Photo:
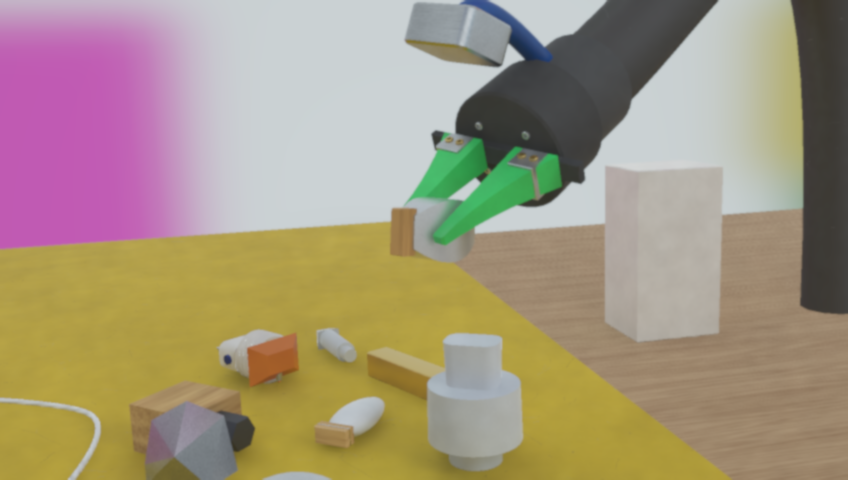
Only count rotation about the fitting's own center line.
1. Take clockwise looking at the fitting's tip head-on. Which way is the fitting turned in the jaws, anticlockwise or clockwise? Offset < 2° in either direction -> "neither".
Anticlockwise
